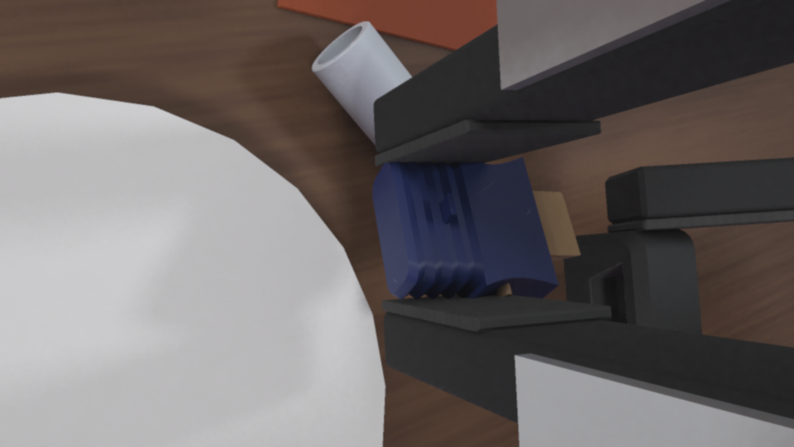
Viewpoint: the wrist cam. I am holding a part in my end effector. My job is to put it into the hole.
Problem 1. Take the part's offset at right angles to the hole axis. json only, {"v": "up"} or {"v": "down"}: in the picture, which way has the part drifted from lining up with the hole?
{"v": "up"}

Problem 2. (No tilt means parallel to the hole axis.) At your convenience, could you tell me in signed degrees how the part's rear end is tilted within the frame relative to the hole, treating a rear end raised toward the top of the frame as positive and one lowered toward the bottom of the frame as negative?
+5°

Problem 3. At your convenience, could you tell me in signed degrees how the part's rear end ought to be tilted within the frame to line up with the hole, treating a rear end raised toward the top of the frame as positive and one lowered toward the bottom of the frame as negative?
-5°

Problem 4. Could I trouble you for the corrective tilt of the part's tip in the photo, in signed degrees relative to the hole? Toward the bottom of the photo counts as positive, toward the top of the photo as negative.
-5°

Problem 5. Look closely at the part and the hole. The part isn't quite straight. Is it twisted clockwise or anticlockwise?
anticlockwise

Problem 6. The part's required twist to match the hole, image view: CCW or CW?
CW

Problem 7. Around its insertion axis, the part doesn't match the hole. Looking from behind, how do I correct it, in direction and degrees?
Clockwise by 25°

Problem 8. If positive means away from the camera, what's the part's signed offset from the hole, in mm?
-2 mm

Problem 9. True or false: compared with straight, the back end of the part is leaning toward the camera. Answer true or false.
false
